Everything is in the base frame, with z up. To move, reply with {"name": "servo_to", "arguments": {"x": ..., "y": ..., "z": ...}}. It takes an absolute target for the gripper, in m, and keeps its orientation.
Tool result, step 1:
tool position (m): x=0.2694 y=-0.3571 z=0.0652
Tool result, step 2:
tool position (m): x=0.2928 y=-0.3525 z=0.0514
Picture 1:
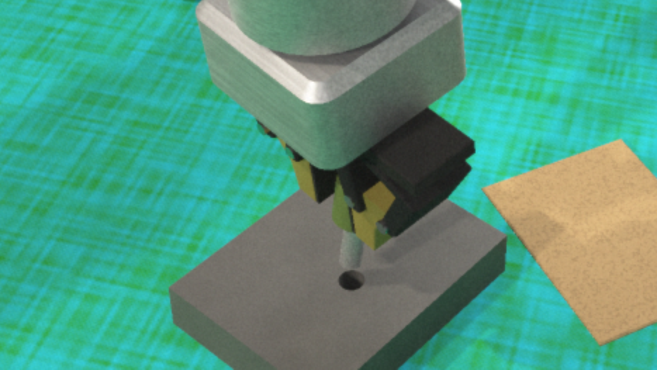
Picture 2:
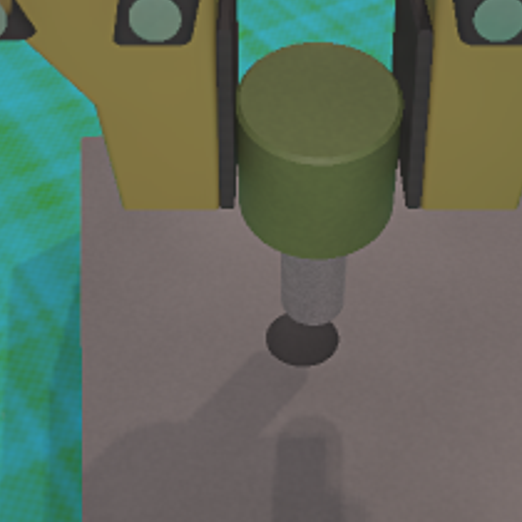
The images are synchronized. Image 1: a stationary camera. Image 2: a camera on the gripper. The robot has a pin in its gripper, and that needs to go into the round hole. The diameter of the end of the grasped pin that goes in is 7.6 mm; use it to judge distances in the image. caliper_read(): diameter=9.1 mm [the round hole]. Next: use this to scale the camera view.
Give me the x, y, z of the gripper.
x=0.2928 y=-0.3525 z=0.0514
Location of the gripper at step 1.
x=0.2694 y=-0.3571 z=0.0652
